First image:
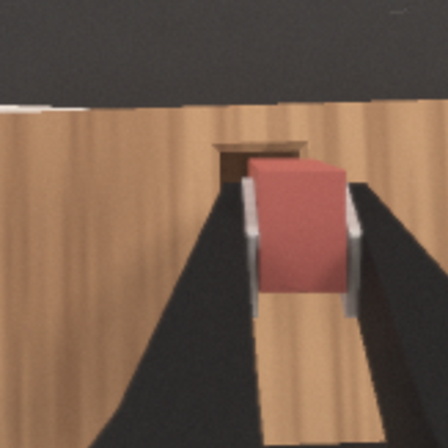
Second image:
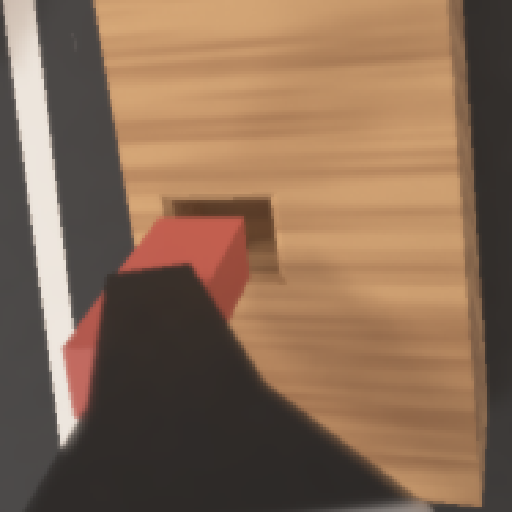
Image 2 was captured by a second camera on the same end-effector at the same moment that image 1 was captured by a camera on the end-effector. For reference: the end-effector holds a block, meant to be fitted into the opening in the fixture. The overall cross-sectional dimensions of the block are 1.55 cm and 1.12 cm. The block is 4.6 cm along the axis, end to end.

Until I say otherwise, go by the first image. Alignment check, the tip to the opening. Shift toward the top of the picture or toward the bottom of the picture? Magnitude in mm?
0.3 mm down

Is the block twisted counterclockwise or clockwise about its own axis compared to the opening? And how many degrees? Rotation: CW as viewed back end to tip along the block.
2° clockwise

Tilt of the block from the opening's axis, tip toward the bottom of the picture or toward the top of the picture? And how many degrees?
2° up

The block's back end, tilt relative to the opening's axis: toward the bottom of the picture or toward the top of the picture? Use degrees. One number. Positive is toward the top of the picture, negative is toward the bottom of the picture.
-2

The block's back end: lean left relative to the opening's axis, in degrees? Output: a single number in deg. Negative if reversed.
0

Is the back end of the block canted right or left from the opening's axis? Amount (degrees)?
0°
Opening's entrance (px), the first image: (261, 203)
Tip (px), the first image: (281, 204)
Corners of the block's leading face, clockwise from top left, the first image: (249, 159), (313, 159), (314, 249), (249, 250)
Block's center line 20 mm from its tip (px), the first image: (289, 214)
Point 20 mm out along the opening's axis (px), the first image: (266, 208)
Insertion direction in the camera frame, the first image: [-0.01, 0.13, 0.99]
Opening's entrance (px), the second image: (223, 239)
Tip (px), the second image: (203, 247)
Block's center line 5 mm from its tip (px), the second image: (196, 259)
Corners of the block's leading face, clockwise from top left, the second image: (158, 217), (243, 217), (250, 277), (166, 275)
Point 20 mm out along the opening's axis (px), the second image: (191, 286)
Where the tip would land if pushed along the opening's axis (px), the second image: (220, 224)
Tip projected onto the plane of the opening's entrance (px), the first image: (278, 202)

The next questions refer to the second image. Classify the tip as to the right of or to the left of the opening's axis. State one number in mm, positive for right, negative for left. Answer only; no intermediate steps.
-0.8
